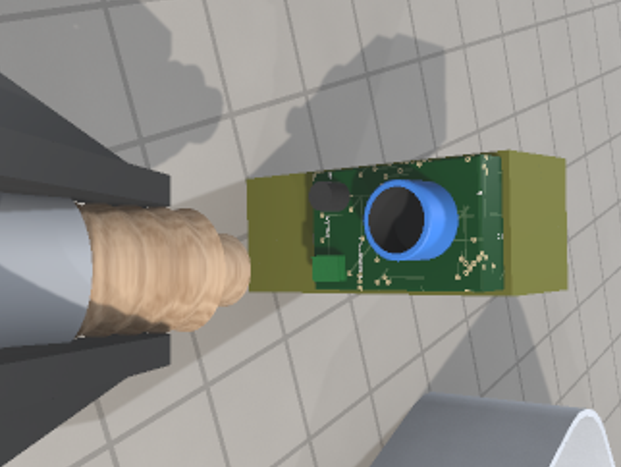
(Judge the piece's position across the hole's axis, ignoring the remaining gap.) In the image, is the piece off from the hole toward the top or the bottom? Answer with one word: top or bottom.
bottom

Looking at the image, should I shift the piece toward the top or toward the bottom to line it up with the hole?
Shift it toward the top of the image.

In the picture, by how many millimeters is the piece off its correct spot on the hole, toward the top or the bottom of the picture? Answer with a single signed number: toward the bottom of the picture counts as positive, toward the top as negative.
+9.9 mm

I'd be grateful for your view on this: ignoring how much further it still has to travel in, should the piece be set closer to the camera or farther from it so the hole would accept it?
closer

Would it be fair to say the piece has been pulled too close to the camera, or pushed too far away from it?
pushed

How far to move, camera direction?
2.7 mm toward the camera.

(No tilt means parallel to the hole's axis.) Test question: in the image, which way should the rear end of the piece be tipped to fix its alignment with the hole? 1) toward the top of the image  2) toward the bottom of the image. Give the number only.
2
